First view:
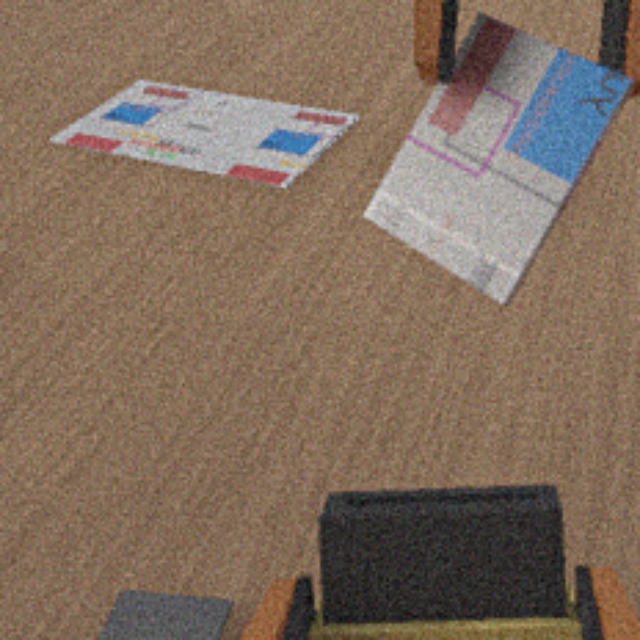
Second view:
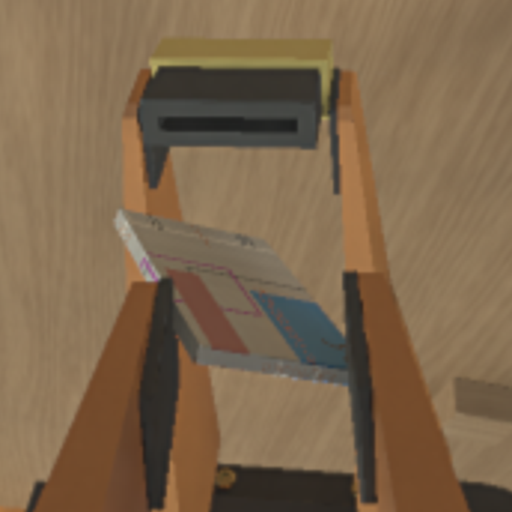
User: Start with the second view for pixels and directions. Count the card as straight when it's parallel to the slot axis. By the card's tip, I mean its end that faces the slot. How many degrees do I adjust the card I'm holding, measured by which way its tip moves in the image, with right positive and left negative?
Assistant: 29°

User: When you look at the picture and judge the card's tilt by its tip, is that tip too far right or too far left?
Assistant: The tip is too far left.

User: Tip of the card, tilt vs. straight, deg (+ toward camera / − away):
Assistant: -15°

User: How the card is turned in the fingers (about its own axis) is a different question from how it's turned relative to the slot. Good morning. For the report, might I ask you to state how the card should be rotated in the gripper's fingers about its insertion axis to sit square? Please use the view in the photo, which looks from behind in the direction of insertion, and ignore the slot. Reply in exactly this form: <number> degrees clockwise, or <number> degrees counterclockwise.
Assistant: 27 degrees counterclockwise

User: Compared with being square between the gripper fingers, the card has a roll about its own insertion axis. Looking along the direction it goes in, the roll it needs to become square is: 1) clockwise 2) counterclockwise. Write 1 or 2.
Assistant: 2

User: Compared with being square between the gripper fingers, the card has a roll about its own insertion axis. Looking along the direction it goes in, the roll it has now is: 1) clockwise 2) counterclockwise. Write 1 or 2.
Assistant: 1

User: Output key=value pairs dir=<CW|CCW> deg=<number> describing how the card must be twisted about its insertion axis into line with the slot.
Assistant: dir=CCW deg=27
